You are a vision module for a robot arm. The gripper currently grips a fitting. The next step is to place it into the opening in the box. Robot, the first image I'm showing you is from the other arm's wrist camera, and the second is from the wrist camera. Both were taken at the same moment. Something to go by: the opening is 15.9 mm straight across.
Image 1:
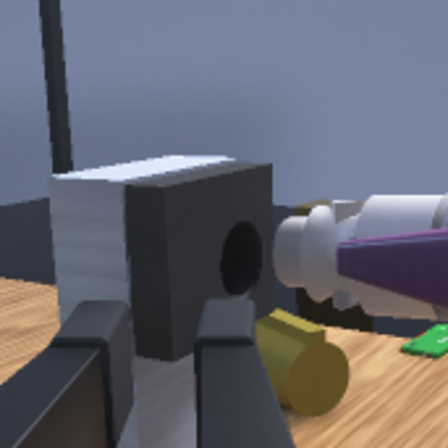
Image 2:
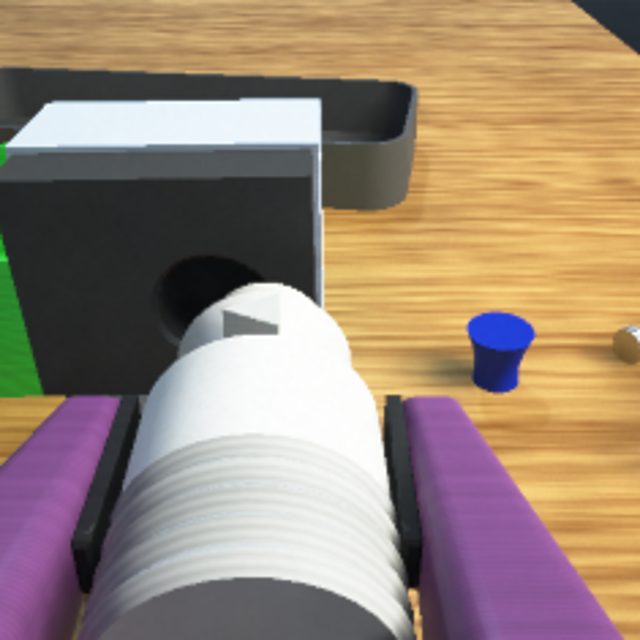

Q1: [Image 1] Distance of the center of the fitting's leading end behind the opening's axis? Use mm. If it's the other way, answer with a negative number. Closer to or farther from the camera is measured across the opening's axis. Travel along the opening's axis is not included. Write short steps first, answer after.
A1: Image 1: tip at [288, 252], opening at [242, 260]
Image 2: tip at [266, 331], opening at [214, 308]
Let g be the gap along the axis, d the offset away from image 1's camera, and s the offset downward in image 1
s ≈ -2.9 mm
In image 1 it looks 9.9 mm out along the axis: 0.85 g + 0.52 d = 9.9
In image 2 it looks 7.2 mm across the axis (right is positive): 1.0 d + 0.03 s = 7.2
Solving: g = 7.2 mm, d = 7.3 mm
Answer: 7.3
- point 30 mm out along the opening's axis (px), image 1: [369, 273]
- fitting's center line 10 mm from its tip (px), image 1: [329, 253]
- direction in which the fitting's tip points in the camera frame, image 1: [-0.88, -0.04, 0.48]
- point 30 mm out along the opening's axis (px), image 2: [179, 464]
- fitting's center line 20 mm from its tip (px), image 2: [261, 430]
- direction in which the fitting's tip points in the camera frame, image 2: [-0.06, -0.47, 0.88]
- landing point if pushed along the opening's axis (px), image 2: [269, 301]
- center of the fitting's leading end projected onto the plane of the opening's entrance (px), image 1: [260, 249]
